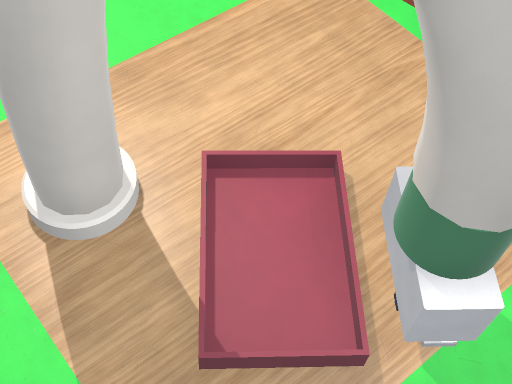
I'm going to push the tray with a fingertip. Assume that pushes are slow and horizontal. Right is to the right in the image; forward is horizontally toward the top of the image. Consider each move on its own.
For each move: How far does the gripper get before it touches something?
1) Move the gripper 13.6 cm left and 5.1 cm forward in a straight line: About 2.7 cm
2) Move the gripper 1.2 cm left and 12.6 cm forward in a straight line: All the way
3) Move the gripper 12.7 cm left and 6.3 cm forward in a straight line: About 2.8 cm
